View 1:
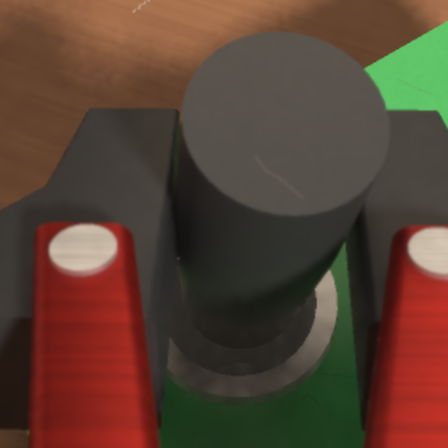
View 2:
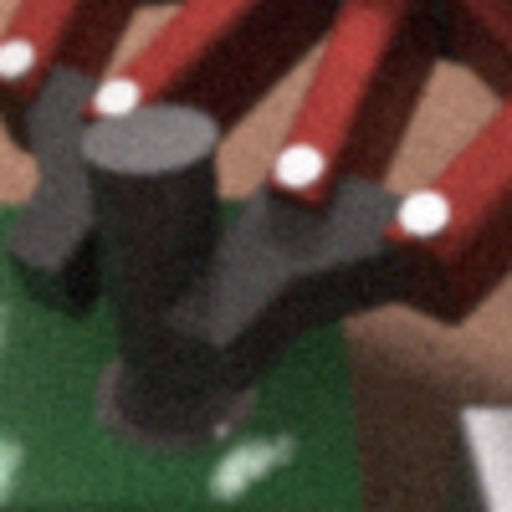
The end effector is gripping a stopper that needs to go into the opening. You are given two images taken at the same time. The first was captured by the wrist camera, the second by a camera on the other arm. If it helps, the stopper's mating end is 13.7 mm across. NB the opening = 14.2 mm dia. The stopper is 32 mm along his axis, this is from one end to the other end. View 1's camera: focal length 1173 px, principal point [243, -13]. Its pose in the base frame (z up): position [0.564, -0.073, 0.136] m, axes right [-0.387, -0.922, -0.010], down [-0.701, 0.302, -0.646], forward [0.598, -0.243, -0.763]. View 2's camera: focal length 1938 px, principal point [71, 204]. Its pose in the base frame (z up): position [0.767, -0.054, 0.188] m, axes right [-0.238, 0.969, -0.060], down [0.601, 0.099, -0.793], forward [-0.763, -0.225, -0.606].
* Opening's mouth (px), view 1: [239, 300]
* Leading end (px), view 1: [239, 291]
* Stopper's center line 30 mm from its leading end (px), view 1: [283, 129]
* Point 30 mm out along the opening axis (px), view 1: [233, 116]
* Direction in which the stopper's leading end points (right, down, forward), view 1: [-0.10, 0.59, 0.80]
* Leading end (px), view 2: [173, 380]
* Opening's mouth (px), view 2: [174, 392]
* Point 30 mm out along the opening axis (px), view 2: [166, 182]
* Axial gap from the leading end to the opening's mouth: 1.8 mm
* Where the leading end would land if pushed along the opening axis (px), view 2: [173, 392]
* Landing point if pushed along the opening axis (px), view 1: [239, 300]

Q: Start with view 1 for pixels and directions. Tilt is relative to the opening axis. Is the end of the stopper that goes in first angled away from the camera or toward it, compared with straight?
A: away

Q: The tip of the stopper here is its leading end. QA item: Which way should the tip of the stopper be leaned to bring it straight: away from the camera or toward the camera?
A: The tip should be leaned 4° toward the camera.

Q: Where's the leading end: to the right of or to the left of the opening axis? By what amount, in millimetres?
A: Right, 0.1 mm

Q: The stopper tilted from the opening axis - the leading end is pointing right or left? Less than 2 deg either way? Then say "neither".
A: Left

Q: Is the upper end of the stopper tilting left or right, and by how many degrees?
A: Right, 6 degrees
